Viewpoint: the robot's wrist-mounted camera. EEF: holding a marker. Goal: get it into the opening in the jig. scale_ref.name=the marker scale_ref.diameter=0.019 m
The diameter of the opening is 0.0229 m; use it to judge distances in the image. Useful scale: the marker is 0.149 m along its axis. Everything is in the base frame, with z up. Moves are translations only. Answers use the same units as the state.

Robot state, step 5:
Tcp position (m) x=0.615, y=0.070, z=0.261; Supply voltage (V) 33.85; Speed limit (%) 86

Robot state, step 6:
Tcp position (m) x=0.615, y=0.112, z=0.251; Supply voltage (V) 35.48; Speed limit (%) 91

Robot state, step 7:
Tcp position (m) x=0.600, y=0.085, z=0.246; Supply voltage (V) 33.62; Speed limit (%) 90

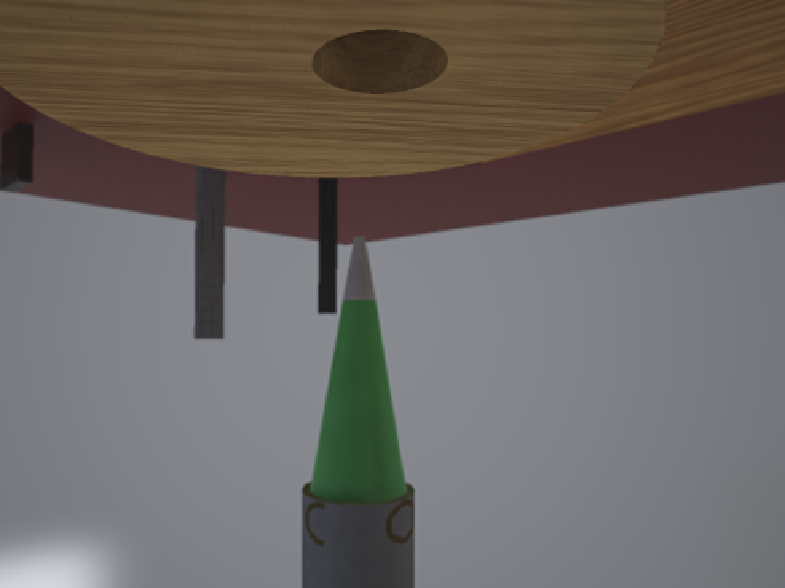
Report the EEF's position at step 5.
x=0.615, y=0.070, z=0.261
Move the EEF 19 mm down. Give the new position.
x=0.600, y=0.085, z=0.227
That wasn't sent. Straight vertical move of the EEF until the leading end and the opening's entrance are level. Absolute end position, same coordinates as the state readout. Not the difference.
x=0.600, y=0.085, z=0.217
